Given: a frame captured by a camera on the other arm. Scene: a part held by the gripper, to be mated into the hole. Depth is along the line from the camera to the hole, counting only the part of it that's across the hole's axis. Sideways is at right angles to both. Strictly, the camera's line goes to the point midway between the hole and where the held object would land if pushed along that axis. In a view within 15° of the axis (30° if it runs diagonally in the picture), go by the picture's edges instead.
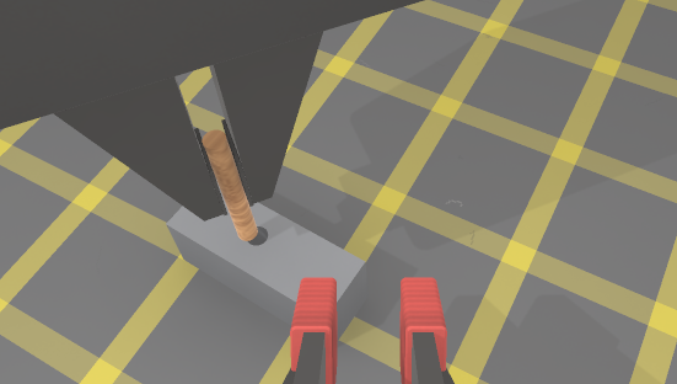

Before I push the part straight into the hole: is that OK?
Not yet. Shift the part 2.4 mm right and 0.7 mm to the far side. Then guide it straight in.
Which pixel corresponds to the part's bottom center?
(247, 232)
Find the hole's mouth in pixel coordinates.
(257, 235)
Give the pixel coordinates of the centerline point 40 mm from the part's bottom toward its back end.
(220, 156)
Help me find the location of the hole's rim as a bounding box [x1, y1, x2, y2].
[246, 226, 268, 245]
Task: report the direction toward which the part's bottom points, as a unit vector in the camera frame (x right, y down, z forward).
[0.05, 0.62, 0.79]
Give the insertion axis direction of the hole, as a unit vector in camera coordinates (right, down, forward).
[0.04, 0.62, 0.79]
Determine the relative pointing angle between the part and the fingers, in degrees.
1°
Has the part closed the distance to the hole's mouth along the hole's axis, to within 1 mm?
No
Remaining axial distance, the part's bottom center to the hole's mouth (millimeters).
5.0 mm
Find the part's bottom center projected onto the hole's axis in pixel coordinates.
(254, 227)
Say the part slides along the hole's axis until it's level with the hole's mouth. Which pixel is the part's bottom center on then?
(250, 240)
